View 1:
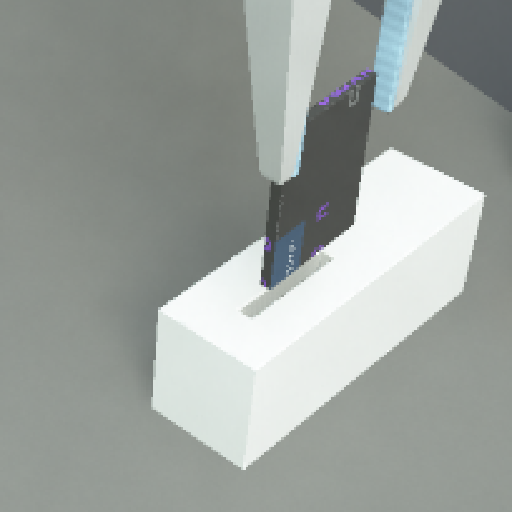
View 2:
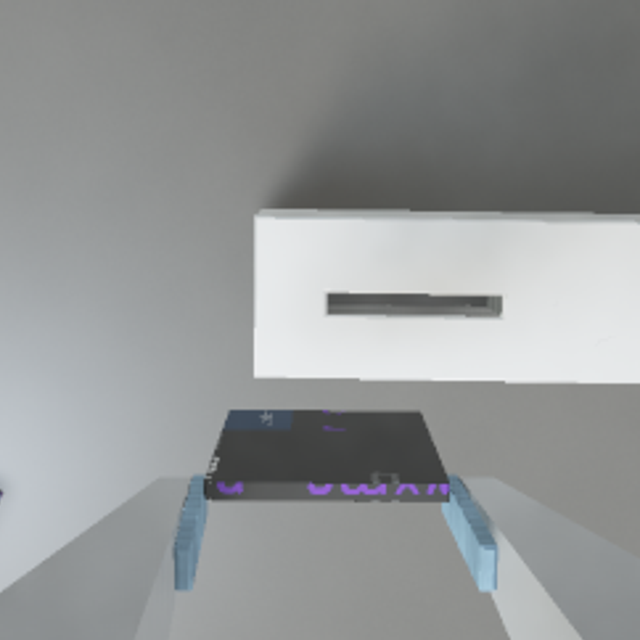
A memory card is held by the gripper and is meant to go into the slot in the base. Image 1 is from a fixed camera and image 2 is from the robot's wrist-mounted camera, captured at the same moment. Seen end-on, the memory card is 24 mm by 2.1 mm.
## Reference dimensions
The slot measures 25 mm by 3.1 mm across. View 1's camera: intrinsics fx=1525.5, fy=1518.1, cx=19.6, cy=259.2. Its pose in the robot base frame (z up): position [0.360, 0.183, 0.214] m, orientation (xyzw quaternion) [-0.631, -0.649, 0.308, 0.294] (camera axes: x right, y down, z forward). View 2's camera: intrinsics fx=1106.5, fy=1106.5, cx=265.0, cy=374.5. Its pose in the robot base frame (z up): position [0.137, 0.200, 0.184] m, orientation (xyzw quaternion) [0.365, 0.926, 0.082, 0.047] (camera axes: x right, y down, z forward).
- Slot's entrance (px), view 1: [287, 282]
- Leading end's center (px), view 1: [307, 254]
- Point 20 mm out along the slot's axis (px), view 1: [298, 199]
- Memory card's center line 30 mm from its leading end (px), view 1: [326, 111]
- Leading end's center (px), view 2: [324, 418]
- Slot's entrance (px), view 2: [414, 305]
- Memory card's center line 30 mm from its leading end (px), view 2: [325, 486]
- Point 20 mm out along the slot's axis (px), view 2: [431, 325]
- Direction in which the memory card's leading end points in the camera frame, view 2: [0.05, -0.19, 0.98]
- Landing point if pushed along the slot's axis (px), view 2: [320, 385]
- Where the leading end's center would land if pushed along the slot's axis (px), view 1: [294, 345]
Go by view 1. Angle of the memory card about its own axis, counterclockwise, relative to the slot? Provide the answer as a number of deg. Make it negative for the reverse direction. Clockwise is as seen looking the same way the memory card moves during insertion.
+1.1
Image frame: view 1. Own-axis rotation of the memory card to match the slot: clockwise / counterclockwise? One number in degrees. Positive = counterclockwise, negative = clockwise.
-1.1
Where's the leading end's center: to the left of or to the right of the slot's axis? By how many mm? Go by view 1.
Right, 2.9 mm
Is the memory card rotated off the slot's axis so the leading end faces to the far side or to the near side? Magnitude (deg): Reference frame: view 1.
Far side, 0.9°
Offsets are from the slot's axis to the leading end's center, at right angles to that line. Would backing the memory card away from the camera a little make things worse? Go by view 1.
No
